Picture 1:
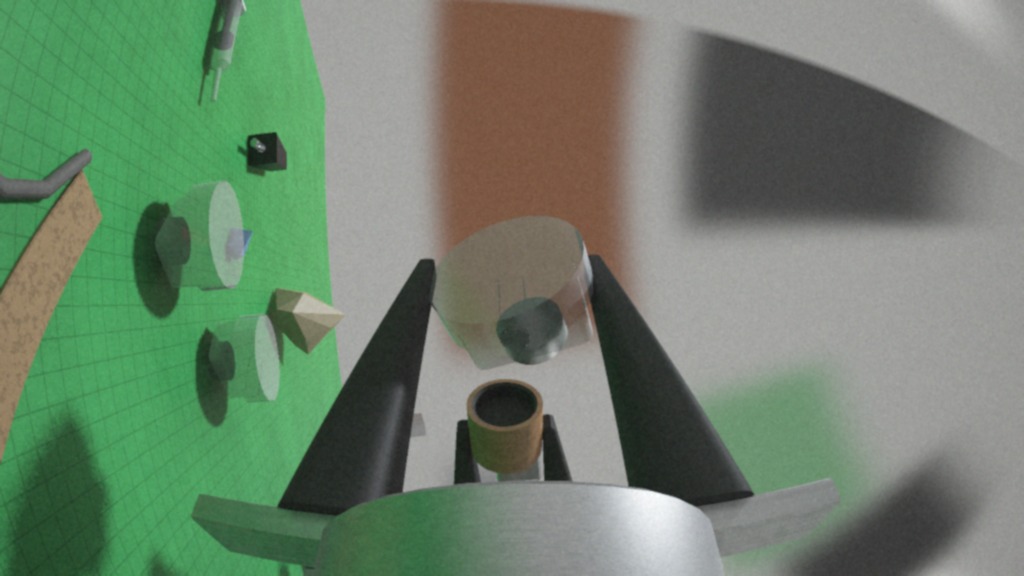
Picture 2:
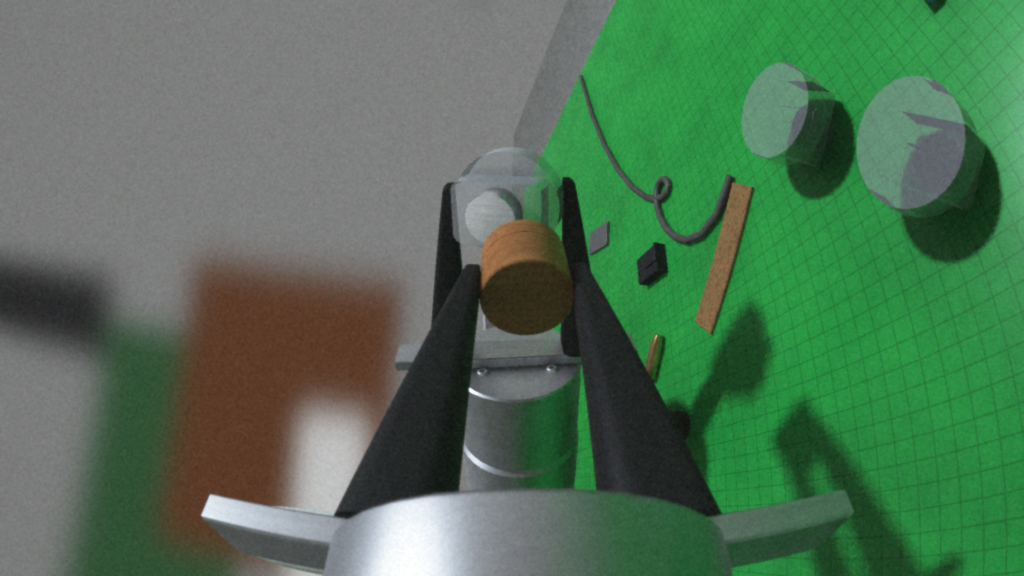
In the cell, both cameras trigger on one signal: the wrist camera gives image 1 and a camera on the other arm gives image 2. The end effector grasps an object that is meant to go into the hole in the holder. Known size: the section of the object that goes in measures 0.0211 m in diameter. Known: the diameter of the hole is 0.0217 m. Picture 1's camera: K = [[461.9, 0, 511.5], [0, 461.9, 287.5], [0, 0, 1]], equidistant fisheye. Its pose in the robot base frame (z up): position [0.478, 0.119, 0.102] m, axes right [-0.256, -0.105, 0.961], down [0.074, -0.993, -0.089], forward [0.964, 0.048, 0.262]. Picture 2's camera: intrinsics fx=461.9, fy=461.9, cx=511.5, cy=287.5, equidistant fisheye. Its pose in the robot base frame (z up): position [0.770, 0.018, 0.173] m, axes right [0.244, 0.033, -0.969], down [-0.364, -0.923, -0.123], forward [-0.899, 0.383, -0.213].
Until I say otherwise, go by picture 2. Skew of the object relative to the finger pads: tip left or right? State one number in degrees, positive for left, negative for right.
+18

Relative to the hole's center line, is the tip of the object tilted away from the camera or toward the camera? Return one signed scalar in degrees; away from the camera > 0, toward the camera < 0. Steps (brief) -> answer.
Tip at (489, 220)
30 mm back along its center line: (511, 199)
If it were straight, that would be at (490, 188)
The difference has a component of 10.2 px away from the camera
At about 2.07 px/mm, that's 10.2 / 2.07 = 4.9 mm
Its tail end leans asin(4.9 / 30) = 9° that way, so its tip points toward the camera
Final answer: -9

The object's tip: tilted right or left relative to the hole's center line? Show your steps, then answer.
Tip at (489, 220)
30 mm back along its center line: (511, 199)
If it were straight, that would be at (490, 188)
The difference has a component of 20.9 px right
At about 2.28 px/mm, that's 20.9 / 2.28 = 9.2 mm
Its tail end leans asin(9.2 / 30) = 18° that way, so its tip points left
Final answer: Left
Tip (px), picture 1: (536, 340)
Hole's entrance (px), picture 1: (504, 403)
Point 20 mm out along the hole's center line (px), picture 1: (502, 359)
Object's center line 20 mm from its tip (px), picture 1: (517, 296)
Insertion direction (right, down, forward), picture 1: [0.02, 0.88, 0.48]
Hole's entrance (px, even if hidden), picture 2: (523, 256)
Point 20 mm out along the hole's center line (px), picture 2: (520, 227)
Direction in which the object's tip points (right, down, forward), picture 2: [-0.28, 0.43, -0.86]
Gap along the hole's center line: 27.2 mm
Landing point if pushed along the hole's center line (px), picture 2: (489, 257)
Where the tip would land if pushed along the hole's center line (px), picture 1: (536, 402)
